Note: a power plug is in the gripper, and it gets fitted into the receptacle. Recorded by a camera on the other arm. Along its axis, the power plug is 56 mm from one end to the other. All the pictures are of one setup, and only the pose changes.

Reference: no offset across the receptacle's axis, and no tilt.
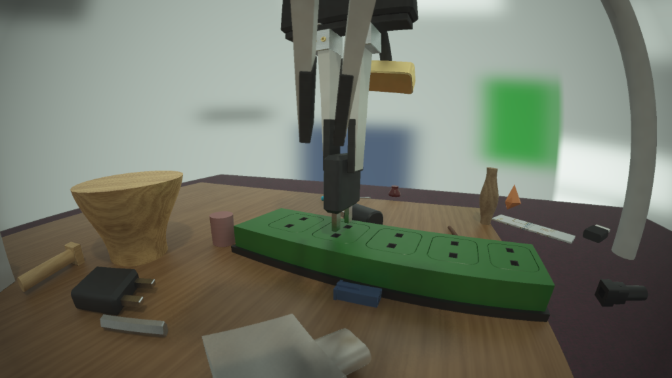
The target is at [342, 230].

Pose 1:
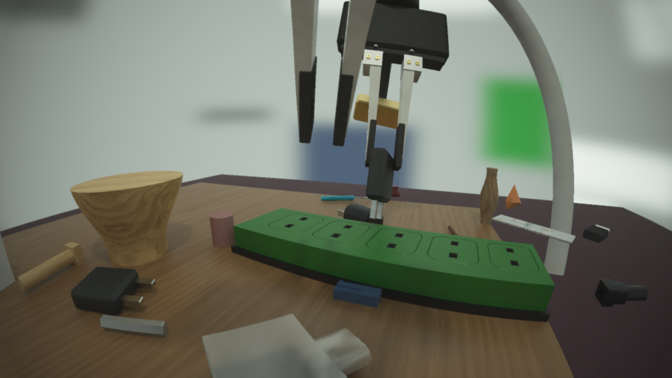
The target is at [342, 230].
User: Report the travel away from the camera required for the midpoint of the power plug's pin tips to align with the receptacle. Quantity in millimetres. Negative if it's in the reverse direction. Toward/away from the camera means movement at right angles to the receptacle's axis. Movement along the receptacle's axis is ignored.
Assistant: -15

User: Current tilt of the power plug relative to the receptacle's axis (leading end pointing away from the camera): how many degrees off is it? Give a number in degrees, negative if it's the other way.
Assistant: -16

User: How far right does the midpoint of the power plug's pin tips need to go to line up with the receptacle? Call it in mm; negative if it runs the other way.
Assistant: -27

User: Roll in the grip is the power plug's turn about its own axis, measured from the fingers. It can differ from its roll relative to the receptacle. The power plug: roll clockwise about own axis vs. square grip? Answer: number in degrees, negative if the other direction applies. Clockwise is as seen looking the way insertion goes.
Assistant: 17

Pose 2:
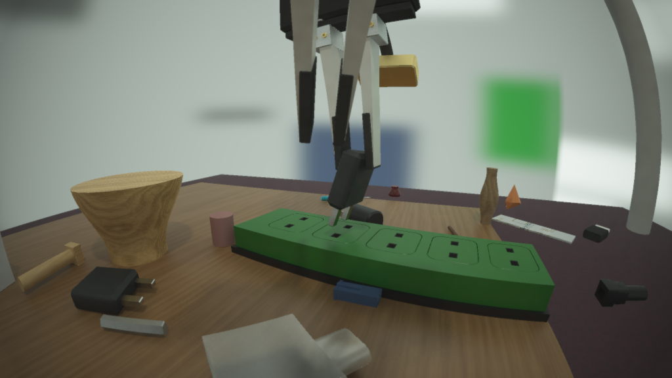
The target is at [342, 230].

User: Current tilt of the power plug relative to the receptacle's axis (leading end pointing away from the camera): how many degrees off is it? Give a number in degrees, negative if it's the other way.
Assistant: 3

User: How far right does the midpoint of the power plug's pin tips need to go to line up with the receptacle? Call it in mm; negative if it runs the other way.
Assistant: 3

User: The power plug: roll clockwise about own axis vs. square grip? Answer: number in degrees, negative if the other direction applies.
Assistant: -1

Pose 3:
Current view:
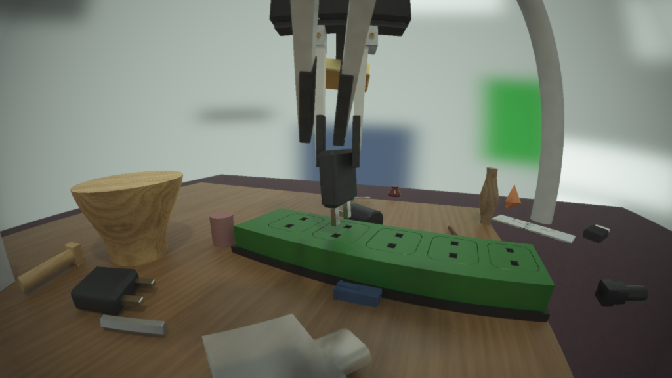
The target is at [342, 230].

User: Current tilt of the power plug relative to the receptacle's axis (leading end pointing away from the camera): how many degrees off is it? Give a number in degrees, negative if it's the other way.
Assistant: -2

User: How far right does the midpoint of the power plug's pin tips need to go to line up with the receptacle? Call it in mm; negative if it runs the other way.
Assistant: 0

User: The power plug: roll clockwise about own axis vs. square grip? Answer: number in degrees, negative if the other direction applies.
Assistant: 23

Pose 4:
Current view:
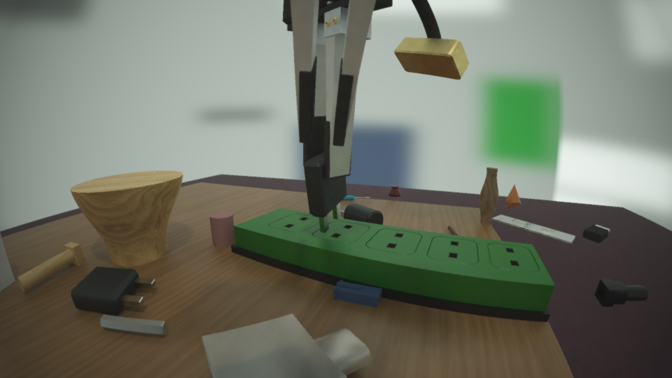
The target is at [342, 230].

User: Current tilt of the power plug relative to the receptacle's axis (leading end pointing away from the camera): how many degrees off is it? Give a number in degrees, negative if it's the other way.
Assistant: 10

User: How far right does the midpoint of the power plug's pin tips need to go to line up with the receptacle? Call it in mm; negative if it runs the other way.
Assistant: 9

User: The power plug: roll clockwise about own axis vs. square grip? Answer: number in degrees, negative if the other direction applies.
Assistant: -31

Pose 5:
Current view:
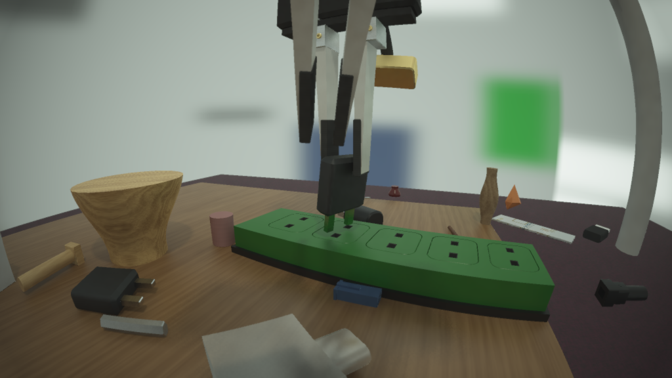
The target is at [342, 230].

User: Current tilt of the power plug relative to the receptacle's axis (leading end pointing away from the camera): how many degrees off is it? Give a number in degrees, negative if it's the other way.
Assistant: 6

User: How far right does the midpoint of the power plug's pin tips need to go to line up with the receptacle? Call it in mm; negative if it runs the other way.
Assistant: 3

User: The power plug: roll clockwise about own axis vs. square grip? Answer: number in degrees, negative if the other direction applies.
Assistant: 18

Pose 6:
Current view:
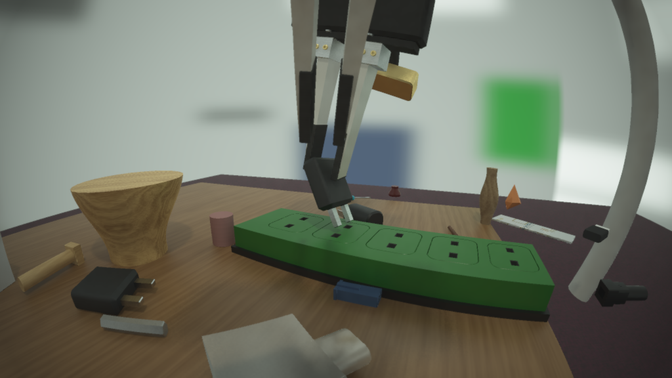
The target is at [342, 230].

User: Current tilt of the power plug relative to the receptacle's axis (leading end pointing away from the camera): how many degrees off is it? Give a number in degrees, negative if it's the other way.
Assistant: -17

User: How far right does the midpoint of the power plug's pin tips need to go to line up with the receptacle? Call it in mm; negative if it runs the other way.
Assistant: -2

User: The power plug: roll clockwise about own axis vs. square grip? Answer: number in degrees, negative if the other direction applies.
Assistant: 4
